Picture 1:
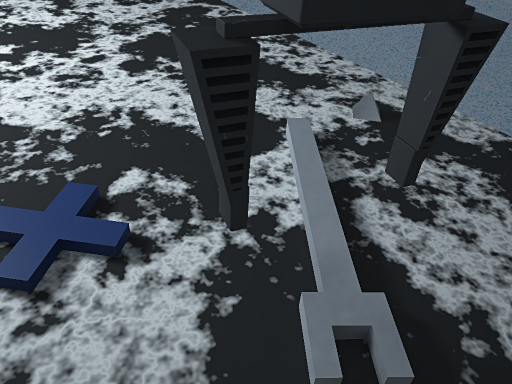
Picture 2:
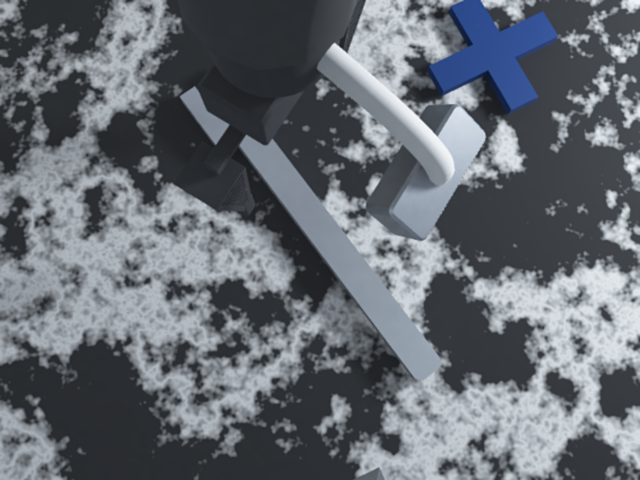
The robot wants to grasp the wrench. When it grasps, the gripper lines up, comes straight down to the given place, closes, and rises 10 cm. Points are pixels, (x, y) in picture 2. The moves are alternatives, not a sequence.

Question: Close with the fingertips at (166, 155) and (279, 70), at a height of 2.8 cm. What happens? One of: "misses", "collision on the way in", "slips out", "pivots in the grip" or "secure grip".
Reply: misses

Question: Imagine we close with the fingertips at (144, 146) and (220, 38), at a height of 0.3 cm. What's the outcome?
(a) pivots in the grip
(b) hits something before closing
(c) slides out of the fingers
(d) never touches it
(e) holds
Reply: c
